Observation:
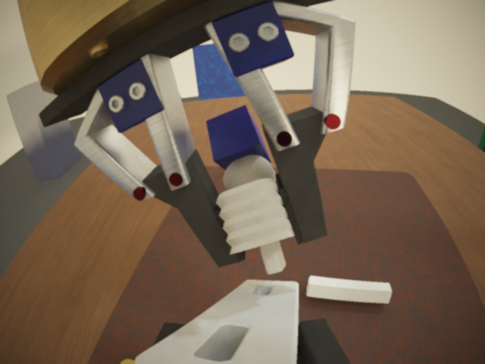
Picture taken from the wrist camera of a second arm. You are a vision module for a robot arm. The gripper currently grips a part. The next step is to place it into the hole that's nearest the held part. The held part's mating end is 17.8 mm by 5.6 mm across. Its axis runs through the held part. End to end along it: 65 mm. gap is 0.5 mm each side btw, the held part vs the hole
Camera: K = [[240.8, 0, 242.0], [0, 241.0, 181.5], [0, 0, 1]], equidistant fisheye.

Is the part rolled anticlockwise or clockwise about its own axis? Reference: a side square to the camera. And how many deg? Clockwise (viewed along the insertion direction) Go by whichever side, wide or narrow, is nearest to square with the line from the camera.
clockwise, 9 deg
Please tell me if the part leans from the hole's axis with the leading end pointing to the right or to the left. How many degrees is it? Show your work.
Leading end at [277, 269]
50 mm back along its center line: [242, 153]
If it were straight, that would be at [279, 146]
The difference has a component of 36.6 px to the left
At about 2.37 px/mm, that's 36.6 / 2.37 = 15.4 mm
Its tail end leans asin(15.4 / 50) = 18° that way, so its leading end points to the right
Final answer: right, 18 deg
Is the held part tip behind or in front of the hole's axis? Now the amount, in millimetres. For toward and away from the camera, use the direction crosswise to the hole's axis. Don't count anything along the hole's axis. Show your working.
Leading end at [277, 269], hole at [262, 289]
Gap along the axis ≈ 8.4 mm
Pushed straight in, it lands at [276, 290]
Its miss has a component of 0.9 px toward the viewer
Scale that way ≈ 0.54 px/mm
Offset = 0.9 / 0.54 = 1.7 mm
Final answer: in front, 1.7 mm
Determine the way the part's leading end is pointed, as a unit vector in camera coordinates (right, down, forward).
[0.27, 0.92, -0.27]
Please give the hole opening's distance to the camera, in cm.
9.9 cm
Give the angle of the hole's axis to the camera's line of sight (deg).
78 deg
